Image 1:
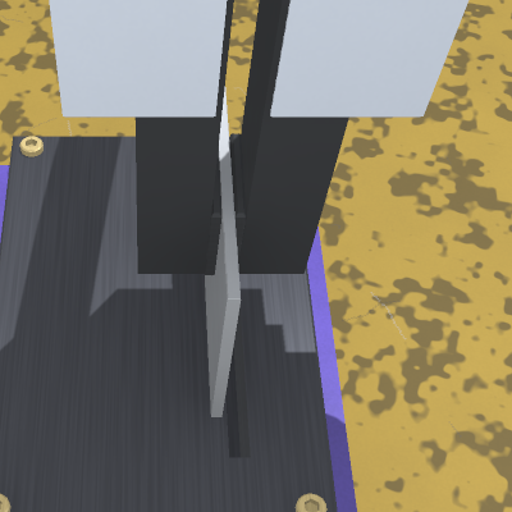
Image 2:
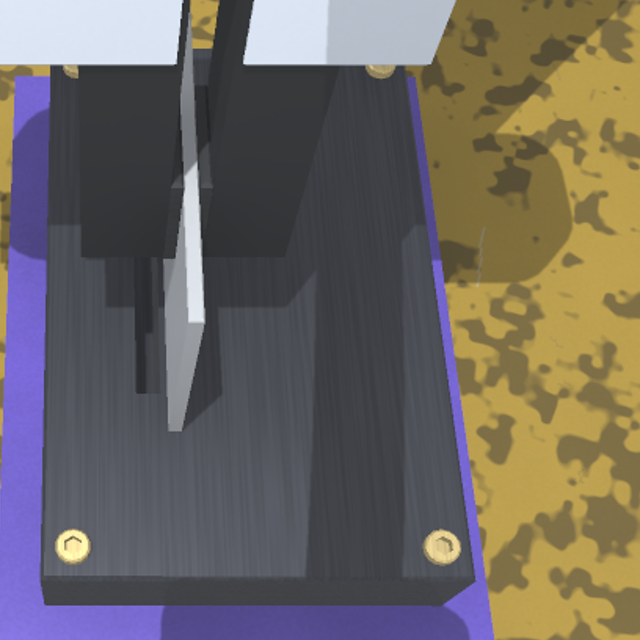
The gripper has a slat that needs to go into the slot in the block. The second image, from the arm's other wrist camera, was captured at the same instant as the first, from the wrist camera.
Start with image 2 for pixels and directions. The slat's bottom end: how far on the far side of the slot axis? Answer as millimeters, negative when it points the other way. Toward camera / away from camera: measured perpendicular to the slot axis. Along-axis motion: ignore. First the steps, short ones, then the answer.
Image 2: bottom at (170, 283), slot at (145, 245)
Image 1: bottom at (210, 305), slot at (232, 335)
Let g be the gap along the axis, d the offset away from image 2's camera, and s the offset to the right in image 2
s ≈ 5.4 mm
In image 2 it looks -6.4 mm out along the axis: 0.58 g + 0.81 d - 0.02 s = -6.4
In image 1 it looks 6.0 mm out along the axis: 0.63 g - 0.78 d - 0.04 s = 6.0
Solving: g = 0.1 mm, d = -7.9 mm
Answer: -7.9
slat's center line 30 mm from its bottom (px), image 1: (222, 200)
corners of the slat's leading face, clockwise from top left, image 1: (201, 209), (210, 209), (221, 416), (210, 416)
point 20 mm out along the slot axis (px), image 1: (242, 271)
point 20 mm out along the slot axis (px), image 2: (151, 174)
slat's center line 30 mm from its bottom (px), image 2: (185, 174)
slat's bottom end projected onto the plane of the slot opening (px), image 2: (170, 284)
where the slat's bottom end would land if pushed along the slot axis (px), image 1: (210, 305)
